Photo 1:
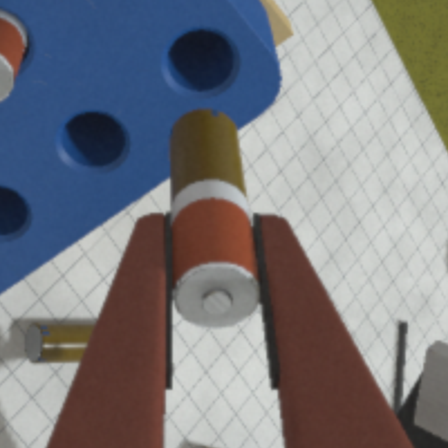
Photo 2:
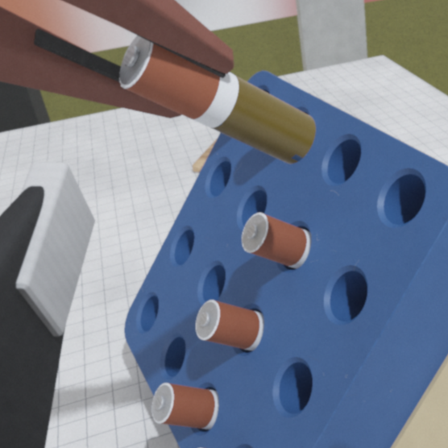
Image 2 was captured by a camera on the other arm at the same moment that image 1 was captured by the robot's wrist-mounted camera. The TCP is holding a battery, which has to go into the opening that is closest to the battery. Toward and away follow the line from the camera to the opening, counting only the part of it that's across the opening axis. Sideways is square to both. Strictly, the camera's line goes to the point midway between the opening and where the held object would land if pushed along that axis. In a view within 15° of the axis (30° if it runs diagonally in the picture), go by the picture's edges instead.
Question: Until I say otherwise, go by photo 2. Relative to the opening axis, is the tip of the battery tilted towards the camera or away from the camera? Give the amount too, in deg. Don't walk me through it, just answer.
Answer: Away, 1 degree

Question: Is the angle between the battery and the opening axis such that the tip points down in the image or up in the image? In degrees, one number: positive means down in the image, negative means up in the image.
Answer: 0

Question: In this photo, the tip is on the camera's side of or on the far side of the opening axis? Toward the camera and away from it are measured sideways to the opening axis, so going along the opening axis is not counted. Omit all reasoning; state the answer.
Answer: Far side

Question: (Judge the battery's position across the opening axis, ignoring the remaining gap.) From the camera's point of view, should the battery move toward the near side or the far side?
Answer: Toward the near side.
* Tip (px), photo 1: (203, 137)
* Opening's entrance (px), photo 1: (200, 63)
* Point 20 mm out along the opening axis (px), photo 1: (203, 101)
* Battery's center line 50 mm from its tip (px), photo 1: (216, 298)
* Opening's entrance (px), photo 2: (400, 197)
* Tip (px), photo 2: (298, 139)
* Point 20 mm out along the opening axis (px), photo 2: (356, 175)
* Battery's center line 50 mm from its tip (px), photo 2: (134, 57)
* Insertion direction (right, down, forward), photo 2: [0.72, 0.29, 0.63]
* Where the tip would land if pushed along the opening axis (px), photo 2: (397, 190)
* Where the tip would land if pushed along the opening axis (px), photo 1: (197, 51)
